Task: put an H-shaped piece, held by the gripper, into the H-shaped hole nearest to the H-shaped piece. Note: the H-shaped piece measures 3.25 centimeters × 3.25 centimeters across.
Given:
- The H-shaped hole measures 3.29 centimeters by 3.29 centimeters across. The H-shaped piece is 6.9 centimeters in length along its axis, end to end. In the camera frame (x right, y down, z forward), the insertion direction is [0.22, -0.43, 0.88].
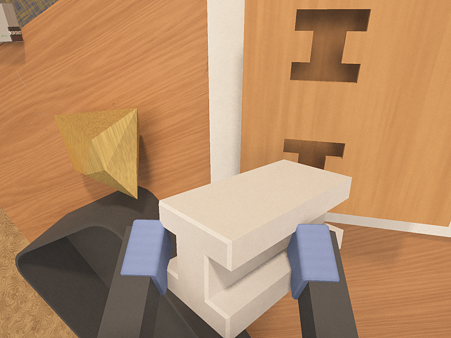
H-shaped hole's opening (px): [310, 167]
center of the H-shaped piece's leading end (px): [312, 201]
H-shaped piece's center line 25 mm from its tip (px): [279, 219]
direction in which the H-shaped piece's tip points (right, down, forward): [0.72, -0.21, 0.67]
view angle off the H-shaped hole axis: 25 degrees
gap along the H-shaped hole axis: 43.1 mm
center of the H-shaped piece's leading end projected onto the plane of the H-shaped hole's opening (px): [309, 162]
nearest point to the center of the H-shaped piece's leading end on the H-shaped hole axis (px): [313, 207]
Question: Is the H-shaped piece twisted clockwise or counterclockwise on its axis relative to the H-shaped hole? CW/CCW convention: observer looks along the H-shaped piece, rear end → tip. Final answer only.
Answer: counterclockwise
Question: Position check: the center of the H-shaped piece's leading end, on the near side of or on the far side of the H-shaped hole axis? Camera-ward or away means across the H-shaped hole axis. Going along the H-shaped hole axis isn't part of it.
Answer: near side
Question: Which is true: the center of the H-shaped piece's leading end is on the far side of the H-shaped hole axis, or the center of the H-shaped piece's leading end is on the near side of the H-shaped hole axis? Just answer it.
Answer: near side
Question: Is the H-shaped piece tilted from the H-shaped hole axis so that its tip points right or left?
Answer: right
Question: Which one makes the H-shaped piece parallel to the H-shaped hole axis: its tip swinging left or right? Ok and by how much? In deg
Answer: 31 degrees left
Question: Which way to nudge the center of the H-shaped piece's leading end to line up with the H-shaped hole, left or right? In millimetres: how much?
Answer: 0.4 mm right
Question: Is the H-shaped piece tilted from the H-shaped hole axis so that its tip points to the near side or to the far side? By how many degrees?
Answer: 13 degrees to the far side
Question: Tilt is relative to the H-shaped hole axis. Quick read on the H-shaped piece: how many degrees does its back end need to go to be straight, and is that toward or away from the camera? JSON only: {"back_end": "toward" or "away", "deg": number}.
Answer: {"back_end": "away", "deg": 13}
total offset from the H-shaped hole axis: 3.4 mm
